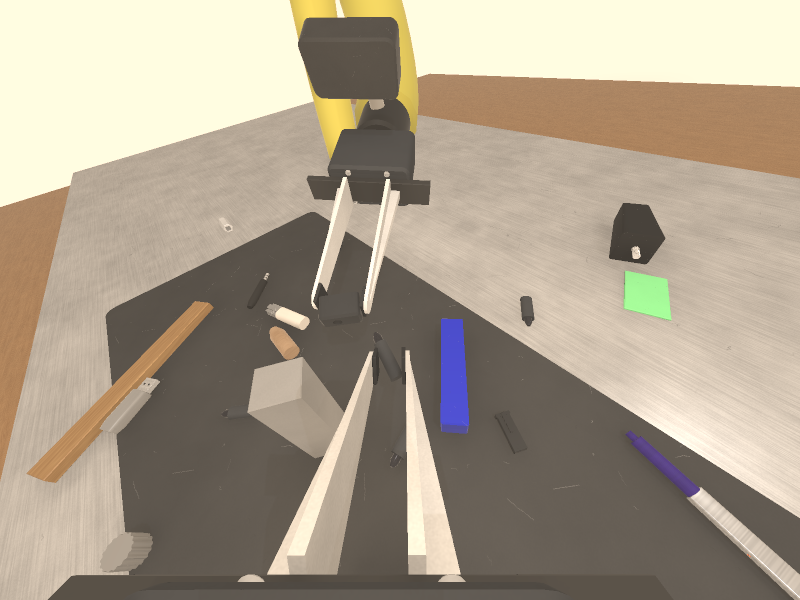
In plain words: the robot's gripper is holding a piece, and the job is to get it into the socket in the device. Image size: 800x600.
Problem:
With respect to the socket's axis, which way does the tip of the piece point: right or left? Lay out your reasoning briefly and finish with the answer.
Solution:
Tip at (375,332)
30 mm back along its center line: (395,374)
If it were straight, that would be at (379,379)
The difference has a component of 16.3 px right
At about 1.64 px/mm, that's 16.3 / 1.64 = 9.9 mm
Its tail end leans asin(9.9 / 30) = 19° that way, so its tip points left
Answer: left
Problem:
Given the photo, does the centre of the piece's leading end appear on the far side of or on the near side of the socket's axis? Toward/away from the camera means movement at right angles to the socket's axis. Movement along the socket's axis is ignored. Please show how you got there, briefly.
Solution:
Tip at (375,332), socket at (337,322)
Gap along the axis ≈ 12.7 mm
Pushed straight in, it lands at (373,315)
Its miss has a component of 4.1 px to the near side
Scale that way ≈ 0.63 px/mm
Offset = 4.1 / 0.63 = 6.5 mm
Answer: near side
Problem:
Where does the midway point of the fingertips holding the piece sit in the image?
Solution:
(390,359)
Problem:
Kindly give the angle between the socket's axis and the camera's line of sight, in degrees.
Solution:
65 degrees
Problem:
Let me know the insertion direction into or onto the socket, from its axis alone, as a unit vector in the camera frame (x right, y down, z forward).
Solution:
[-0.14, -0.87, 0.48]
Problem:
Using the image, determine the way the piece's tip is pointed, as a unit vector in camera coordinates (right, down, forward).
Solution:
[-0.45, -0.80, 0.40]
